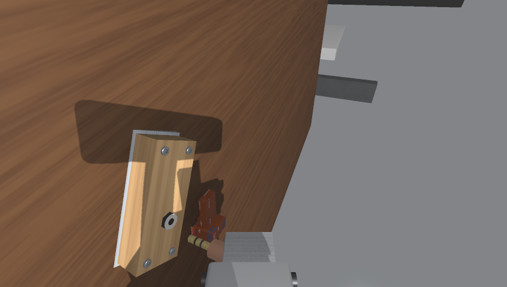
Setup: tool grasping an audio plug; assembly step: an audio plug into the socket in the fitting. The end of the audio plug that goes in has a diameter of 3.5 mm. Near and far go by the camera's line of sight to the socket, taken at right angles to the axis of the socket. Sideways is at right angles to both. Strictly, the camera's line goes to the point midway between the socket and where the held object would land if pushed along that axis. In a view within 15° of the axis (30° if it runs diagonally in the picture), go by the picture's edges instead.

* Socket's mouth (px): (171, 221)
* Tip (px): (189, 237)
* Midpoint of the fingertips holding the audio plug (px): (249, 252)
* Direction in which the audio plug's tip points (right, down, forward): [-0.88, -0.17, 0.45]
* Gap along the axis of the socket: 21 mm
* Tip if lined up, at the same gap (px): (199, 236)
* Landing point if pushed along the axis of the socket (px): (159, 222)

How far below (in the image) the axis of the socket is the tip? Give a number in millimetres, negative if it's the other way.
3

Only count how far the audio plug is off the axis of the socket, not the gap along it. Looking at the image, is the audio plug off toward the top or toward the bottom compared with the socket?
It's off toward the bottom of the image.

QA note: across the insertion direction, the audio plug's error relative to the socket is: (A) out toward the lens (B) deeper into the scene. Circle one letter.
A
